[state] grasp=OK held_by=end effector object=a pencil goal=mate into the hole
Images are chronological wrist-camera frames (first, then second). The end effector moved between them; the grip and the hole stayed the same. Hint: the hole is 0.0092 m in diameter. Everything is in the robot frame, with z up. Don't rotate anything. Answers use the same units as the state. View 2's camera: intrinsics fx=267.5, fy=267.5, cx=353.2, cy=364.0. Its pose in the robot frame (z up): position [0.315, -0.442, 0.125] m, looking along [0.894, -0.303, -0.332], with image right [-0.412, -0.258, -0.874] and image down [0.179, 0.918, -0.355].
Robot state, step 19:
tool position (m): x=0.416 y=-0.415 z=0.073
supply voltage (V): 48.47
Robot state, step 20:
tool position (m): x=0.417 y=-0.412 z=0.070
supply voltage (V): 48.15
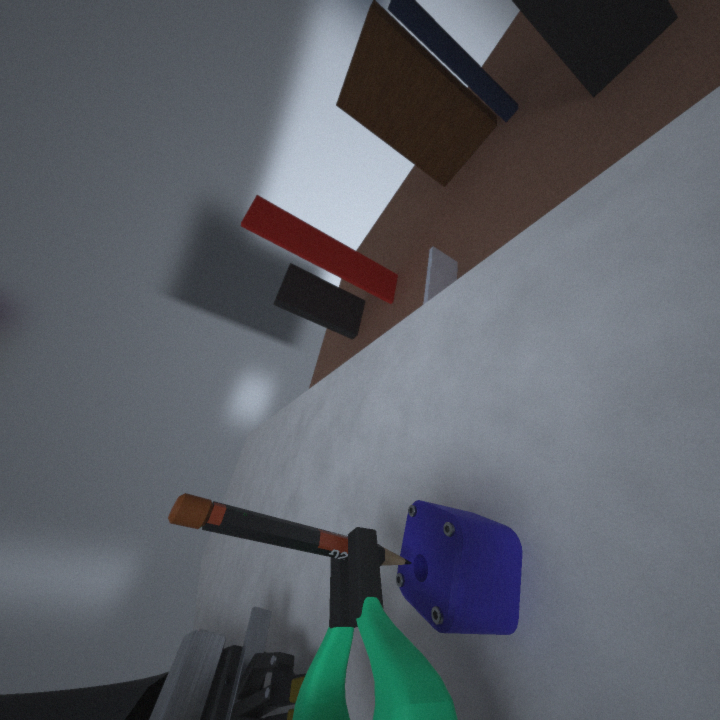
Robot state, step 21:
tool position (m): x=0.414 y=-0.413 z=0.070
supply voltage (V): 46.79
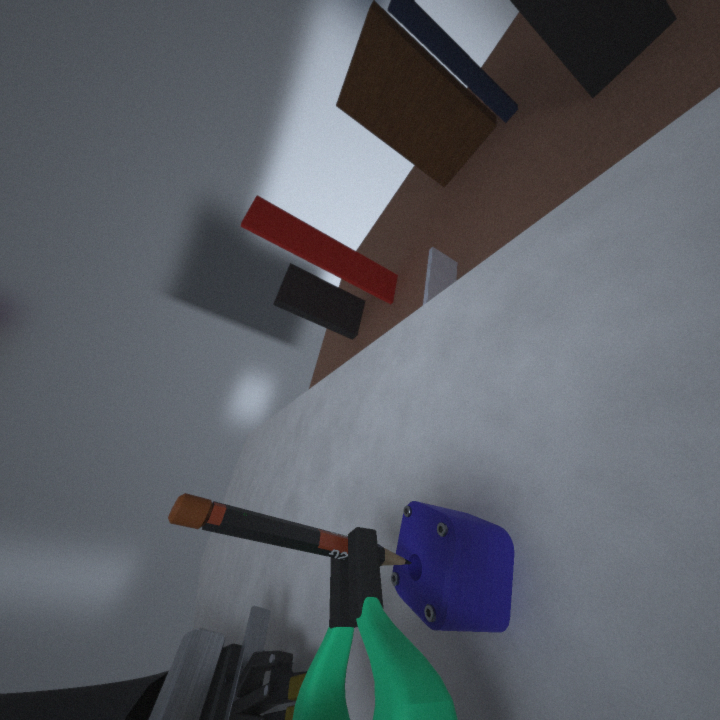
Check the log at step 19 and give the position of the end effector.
x=0.416 y=-0.415 z=0.073

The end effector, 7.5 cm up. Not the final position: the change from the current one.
x=0.000 y=0.000 z=0.075
